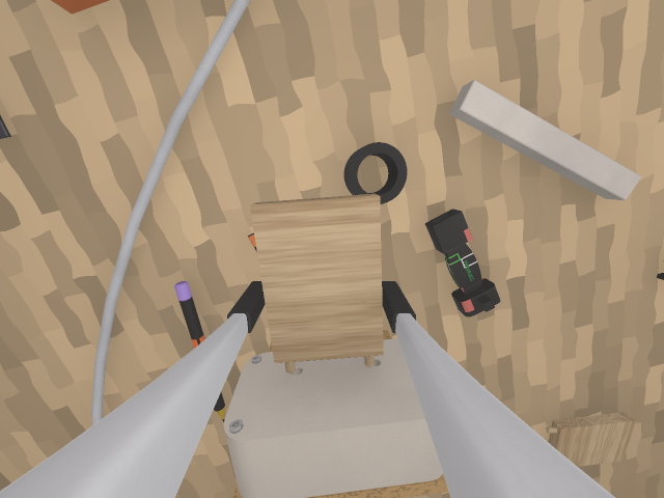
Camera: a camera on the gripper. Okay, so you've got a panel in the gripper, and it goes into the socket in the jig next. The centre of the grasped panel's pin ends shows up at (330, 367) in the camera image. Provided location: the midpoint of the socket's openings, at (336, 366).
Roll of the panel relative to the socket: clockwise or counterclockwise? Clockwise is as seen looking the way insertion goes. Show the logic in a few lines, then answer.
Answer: Across its tip, its midline runs from (286, 371) to (374, 364)
Matched to the socket, that would run from (285, 372) to (373, 362)
So it's rolled about 3° clockwise
Final answer: clockwise
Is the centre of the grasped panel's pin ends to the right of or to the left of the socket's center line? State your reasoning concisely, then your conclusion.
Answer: Tip at (330, 367), socket at (336, 366)
Gap along the axis ≈ 0.2 mm
Pushed straight in, it lands at (330, 368)
Its miss has a component of 6.1 px left
Scale that way ≈ 2.2 px/mm
Offset = 6.1 / 2.2 = 2.8 mm
Final answer: left
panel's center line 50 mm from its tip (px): (321, 263)
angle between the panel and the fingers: 90°
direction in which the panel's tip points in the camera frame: [0.07, 0.96, 0.27]
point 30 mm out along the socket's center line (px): (331, 307)
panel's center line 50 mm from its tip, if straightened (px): (321, 263)
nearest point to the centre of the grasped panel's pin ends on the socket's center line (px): (336, 366)
